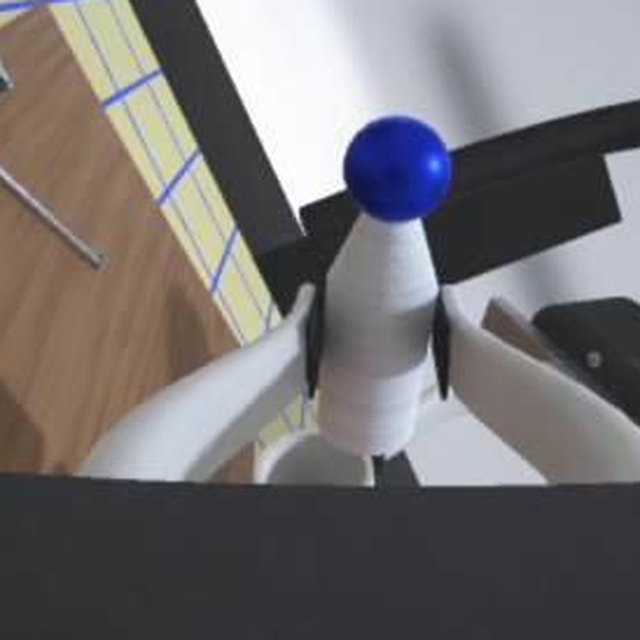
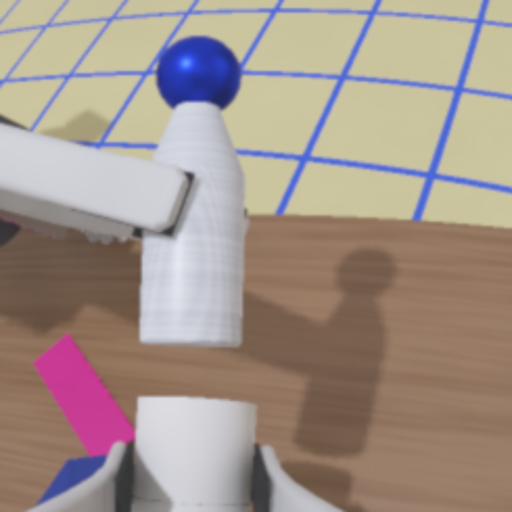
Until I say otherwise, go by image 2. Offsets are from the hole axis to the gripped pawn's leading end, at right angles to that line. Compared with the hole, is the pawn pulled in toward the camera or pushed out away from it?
Pulled in

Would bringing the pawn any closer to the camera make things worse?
Yes

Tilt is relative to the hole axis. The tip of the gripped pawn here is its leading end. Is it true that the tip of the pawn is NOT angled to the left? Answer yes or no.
yes

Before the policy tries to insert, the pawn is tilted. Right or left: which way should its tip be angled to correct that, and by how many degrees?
Left, 2 degrees

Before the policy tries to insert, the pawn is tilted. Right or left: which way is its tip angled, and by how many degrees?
Right, 2 degrees

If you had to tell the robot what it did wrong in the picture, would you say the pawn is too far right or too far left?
I'd say it's too far left.

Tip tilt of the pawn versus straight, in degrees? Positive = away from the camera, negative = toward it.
+6°
